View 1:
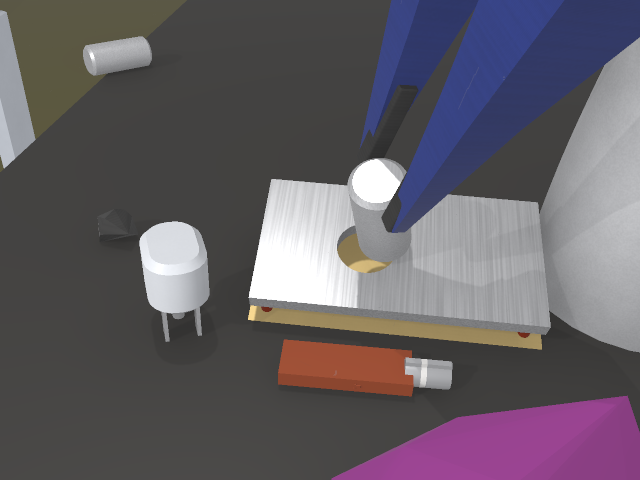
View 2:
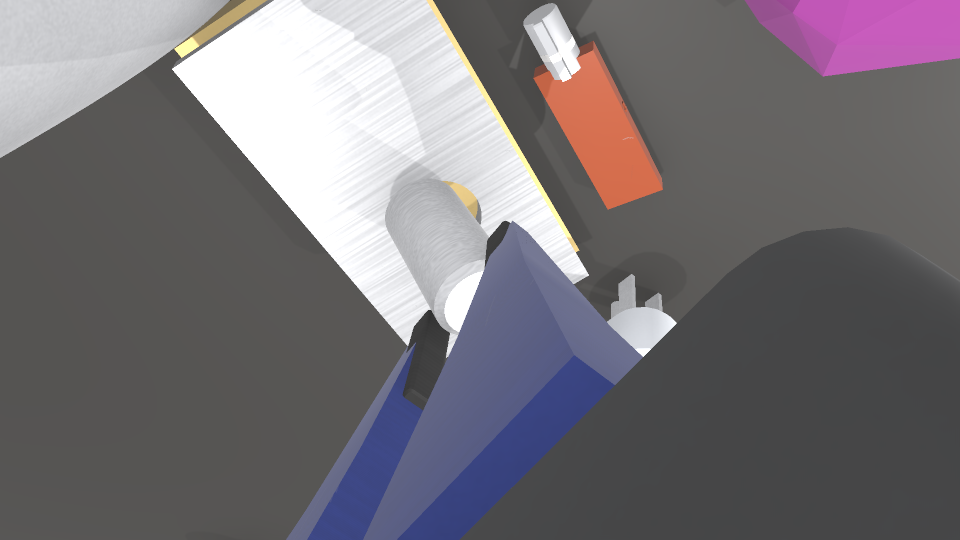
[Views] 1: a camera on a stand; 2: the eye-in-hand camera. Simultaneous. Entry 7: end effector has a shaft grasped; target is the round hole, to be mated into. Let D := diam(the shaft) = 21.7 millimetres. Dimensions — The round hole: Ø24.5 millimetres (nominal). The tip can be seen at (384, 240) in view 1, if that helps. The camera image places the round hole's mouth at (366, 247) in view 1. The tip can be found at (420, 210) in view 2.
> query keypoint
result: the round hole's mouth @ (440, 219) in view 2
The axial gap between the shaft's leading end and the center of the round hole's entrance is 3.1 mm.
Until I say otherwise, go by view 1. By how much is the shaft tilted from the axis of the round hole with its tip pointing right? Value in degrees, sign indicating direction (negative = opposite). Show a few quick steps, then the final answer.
Tip at (384, 240)
30 mm back along its center line: (380, 203)
If it were straight, that would be at (392, 194)
The difference has a component of 10.5 px left
At about 2.7 px/mm, that's 10.5 / 2.7 = 3.9 mm
Its back end leans asin(3.9 / 30) = 7° that way, so its tip points right
So: +7
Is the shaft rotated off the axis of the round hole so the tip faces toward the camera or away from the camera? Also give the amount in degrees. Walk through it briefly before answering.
If it were straight, the shaft would be seen about 35° from end-on
It's seen about 27° from end-on
Its back end leans 35 - 27 = 8° toward the camera, so its tip points away from the camera
So: 8 deg away
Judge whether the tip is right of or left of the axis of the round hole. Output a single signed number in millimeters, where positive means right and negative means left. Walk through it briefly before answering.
Tip at (384, 240), round hole at (366, 247)
Gap along the axis ≈ 3.1 mm
Pushed straight in, it lands at (384, 244)
Its miss has a component of 17.2 px right
Scale that way ≈ 2.42 px/mm
Offset = 17.2 / 2.42 = 7.1 mm
So: +7.1
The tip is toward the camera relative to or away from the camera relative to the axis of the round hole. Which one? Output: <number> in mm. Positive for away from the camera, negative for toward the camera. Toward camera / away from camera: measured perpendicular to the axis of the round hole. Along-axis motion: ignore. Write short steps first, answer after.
View 1: tip at (384, 240), round hole at (366, 247)
View 2: tip at (420, 210), round hole at (440, 219)
Let g be the gap along the axis, d the offset away from view 1's camera, and s the offset to the right in view 1
s ≈ 7.1 mm
In view 1 it looks 4.0 mm out along the axis: 0.56 g + 0.83 d - 0.02 s = 4.0
In view 2 it looks -4.4 mm across the axis (right is positive): -0.97 d - 0.23 s = -4.4
Solving: g = 3.2 mm, d = 2.9 mm
So: +2.9
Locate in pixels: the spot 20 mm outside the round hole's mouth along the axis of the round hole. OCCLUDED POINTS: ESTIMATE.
(369, 219)
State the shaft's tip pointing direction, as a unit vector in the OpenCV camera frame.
[0.15, 0.44, 0.88]
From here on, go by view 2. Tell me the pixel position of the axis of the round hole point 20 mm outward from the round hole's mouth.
(450, 254)
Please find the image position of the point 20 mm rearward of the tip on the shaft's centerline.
(444, 246)
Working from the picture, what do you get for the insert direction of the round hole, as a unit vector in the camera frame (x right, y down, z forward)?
[-0.18, -0.52, 0.83]
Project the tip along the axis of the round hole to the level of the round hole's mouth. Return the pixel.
(419, 205)
